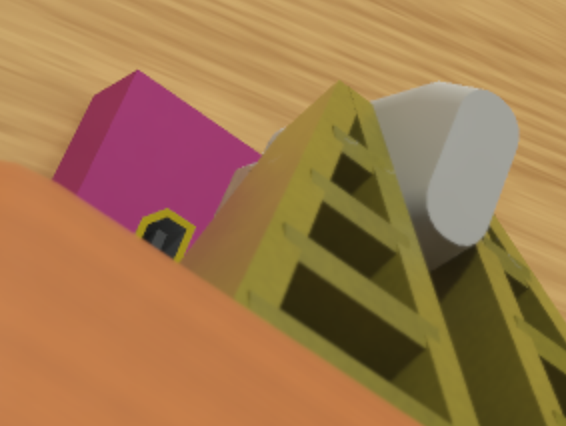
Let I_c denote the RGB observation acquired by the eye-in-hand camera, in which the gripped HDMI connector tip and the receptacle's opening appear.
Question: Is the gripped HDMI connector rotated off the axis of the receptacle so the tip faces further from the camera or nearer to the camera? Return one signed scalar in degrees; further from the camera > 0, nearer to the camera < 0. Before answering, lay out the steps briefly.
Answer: If it were straight, the gripped HDMI connector would be seen about 35° from end-on
It's seen about 32° from end-on
Its back end leans 35 - 32 = 3° nearer to the camera, so its tip points further from the camera
So: 3
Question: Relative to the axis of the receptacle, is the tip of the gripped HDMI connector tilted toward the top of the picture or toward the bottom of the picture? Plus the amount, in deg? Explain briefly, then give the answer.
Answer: Tip at (232, 219)
30 mm back along its center line: (403, 181)
If it were straight, that would be at (406, 149)
The difference has a component of 28.8 px toward the bottom of the picture
At about 11.0 px/mm, that's 28.8 / 11.0 = 2.6 mm
Its back end leans asin(2.6 / 30) = 5° that way, so its tip points toward the top of the picture
So: 5° up
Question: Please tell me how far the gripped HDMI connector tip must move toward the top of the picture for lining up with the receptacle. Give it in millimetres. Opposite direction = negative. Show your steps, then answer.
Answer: Tip at (232, 219), receptacle at (148, 270)
Gap along the axis ≈ 19.1 mm
Pushed straight in, it lands at (145, 255)
Its miss has a component of 15.9 px toward the top of the picture
Scale that way ≈ 8.66 px/mm
Offset = 15.9 / 8.66 = 1.8 mm
So: -1.8
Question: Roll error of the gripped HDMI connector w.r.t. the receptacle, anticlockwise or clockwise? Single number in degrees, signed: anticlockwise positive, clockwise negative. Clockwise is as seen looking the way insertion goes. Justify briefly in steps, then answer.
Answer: Across its tip, its midline runs from (205, 277) to (258, 164)
Matched to the receptacle, that would run from (205, 277) to (258, 164)
So it's rolled about 0°
So: 0
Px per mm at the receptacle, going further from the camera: 7.4
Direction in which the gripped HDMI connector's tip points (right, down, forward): [-0.56, 0.24, 0.79]
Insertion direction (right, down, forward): [-0.57, 0.33, 0.75]
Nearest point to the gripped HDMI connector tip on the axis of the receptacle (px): (236, 236)
